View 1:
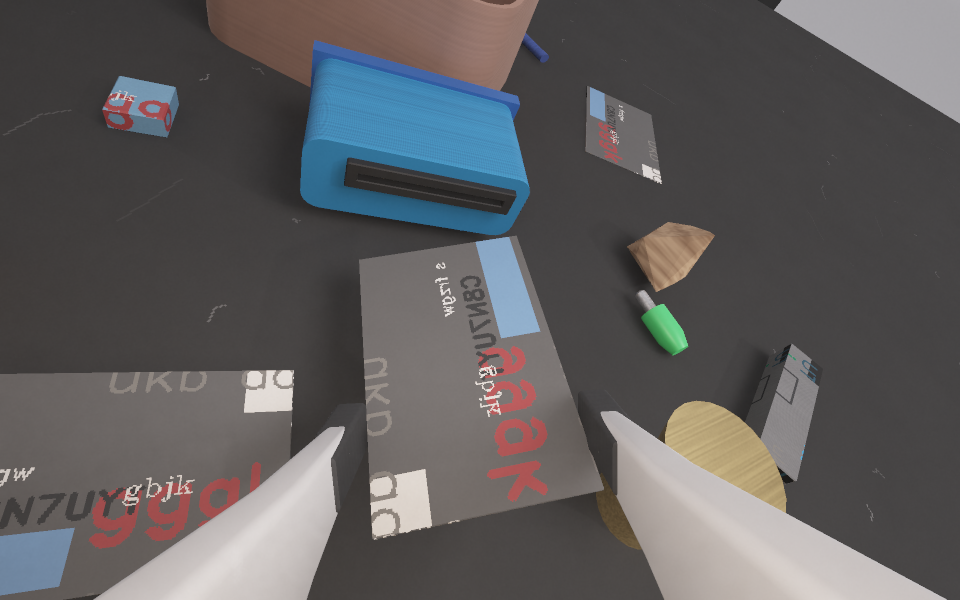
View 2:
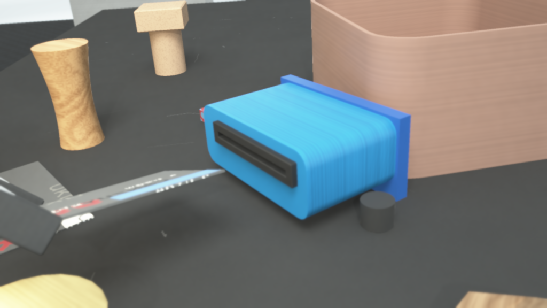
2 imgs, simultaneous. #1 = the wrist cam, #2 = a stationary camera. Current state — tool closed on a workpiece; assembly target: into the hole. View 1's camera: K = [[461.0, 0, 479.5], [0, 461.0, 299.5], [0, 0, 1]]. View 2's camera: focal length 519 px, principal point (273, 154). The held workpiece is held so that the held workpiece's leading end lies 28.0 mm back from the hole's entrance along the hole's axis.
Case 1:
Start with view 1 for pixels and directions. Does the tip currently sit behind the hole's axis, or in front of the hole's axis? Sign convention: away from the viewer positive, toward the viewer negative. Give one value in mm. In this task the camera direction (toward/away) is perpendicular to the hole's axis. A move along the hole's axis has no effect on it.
-0.1
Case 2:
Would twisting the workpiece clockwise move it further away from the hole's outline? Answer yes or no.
No
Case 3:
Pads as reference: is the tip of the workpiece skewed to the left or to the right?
Left
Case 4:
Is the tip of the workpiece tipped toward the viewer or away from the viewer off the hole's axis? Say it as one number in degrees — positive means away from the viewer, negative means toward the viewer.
4
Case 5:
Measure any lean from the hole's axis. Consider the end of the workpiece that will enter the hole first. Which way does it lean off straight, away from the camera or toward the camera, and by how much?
Away from the camera, 4°
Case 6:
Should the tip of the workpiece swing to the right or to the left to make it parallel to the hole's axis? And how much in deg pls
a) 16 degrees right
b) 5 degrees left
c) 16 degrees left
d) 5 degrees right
d
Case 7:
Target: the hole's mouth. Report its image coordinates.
(433, 191)
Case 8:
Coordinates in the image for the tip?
(439, 247)
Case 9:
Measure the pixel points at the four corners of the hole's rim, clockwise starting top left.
(357, 174), (503, 201), (501, 206), (356, 180)
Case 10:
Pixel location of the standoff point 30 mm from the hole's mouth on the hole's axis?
(438, 252)
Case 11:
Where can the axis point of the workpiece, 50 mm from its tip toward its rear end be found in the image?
(464, 376)
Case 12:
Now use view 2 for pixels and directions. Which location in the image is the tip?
(192, 171)
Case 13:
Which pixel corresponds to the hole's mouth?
(248, 152)
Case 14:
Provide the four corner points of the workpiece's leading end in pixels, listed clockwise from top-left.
(166, 170), (223, 169), (223, 171), (166, 172)
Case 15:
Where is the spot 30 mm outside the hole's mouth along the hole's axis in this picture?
(187, 172)
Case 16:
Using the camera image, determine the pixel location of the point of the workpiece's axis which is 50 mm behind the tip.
(72, 205)
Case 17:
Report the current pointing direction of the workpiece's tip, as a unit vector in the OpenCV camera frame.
[0.78, -0.23, 0.58]
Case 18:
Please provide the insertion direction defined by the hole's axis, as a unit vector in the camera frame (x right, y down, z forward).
[0.82, -0.29, 0.50]
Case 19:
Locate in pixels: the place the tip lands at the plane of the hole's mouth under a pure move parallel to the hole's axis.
(248, 151)
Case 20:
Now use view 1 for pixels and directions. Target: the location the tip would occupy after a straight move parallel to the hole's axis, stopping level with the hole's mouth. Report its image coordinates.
(434, 191)
